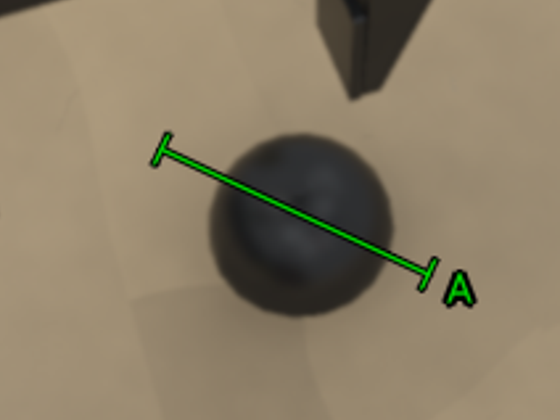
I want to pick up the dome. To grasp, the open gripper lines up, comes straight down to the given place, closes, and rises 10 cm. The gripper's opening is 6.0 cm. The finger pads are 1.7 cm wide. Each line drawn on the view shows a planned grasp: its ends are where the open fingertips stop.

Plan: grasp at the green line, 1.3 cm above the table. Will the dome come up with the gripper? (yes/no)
no
